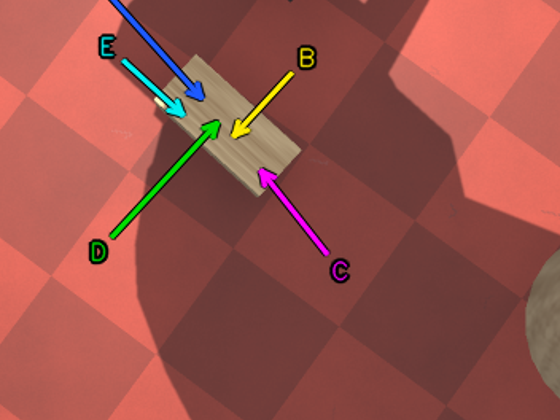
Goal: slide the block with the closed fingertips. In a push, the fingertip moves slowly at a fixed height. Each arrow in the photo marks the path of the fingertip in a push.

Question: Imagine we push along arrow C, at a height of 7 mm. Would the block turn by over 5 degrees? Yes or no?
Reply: No
